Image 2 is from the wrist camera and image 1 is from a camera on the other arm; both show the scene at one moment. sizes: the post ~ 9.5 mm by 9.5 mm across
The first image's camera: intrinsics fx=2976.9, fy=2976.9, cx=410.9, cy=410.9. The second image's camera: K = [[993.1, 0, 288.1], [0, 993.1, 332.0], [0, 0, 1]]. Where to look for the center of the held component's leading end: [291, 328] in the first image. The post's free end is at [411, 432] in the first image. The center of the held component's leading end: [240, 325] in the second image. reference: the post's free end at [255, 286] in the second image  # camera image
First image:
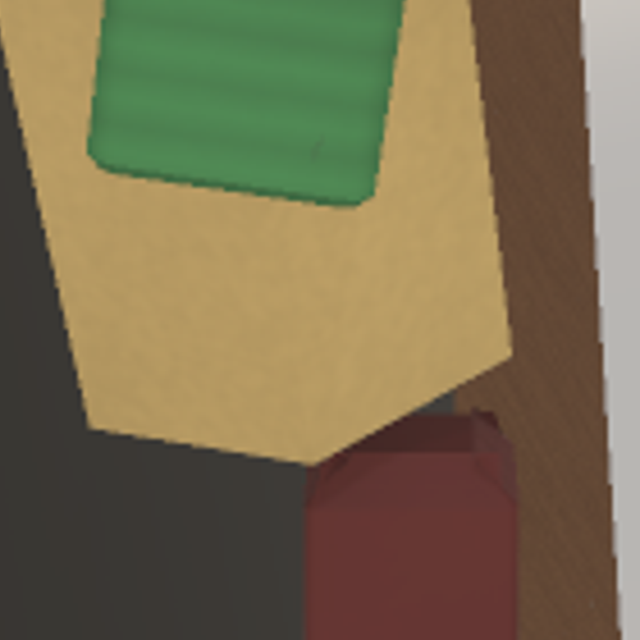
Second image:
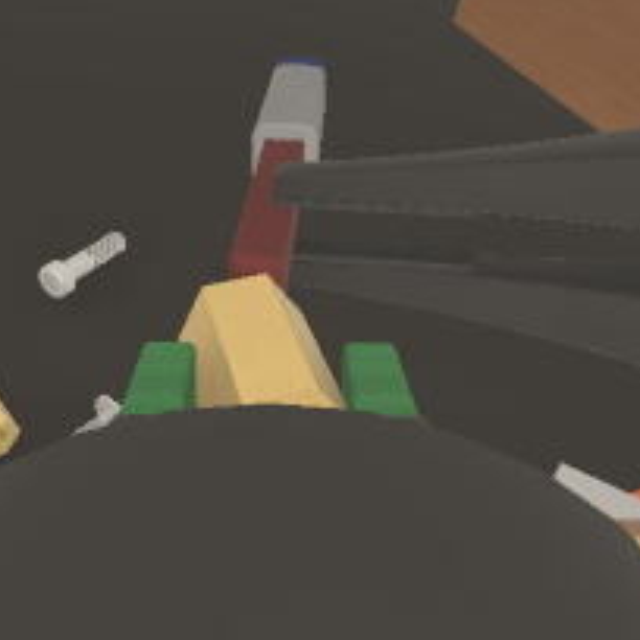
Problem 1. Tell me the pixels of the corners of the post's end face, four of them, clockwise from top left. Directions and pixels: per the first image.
[327, 404], [495, 404], [500, 460], [322, 460]

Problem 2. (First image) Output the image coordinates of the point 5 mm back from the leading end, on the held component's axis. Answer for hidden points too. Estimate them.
[275, 236]

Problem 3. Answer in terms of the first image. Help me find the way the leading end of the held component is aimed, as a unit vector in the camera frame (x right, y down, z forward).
[0.12, 0.80, 0.59]

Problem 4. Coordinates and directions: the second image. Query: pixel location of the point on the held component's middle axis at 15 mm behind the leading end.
[259, 376]

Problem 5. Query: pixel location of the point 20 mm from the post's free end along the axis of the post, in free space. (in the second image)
[243, 340]

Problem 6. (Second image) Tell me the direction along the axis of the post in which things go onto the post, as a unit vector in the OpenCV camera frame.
[0.06, -0.45, 0.89]

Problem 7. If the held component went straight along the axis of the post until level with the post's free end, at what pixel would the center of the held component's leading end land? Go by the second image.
[242, 314]

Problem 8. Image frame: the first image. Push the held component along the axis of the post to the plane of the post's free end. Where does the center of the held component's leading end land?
[292, 415]

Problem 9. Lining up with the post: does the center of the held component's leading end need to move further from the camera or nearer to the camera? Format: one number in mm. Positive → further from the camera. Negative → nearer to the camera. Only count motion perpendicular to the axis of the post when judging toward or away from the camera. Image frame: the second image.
-5.8

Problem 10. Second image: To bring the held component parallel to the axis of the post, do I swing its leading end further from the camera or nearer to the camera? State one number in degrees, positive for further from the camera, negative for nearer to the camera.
3

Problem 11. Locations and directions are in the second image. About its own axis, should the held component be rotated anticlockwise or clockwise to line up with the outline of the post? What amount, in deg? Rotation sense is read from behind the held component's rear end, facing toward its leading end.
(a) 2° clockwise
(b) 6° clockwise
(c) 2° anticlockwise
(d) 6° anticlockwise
b

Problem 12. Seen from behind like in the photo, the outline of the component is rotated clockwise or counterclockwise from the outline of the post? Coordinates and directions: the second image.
counterclockwise

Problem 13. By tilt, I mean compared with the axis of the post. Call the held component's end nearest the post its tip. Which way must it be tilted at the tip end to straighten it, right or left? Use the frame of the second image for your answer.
right
